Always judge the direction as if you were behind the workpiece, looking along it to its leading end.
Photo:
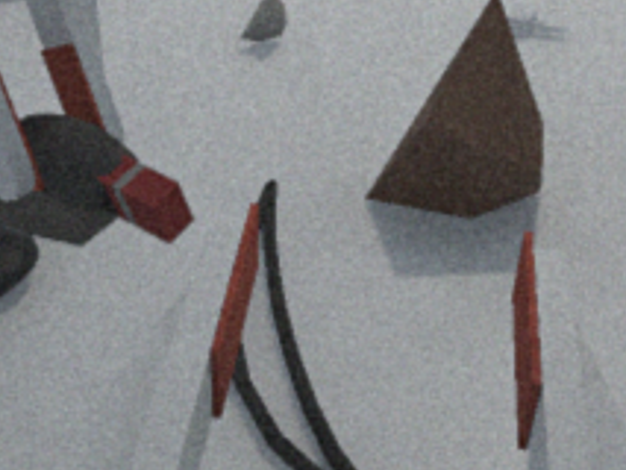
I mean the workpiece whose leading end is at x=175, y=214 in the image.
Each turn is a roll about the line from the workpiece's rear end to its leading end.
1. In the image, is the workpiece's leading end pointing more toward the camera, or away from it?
toward

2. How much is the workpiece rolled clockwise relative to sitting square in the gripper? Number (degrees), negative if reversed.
19
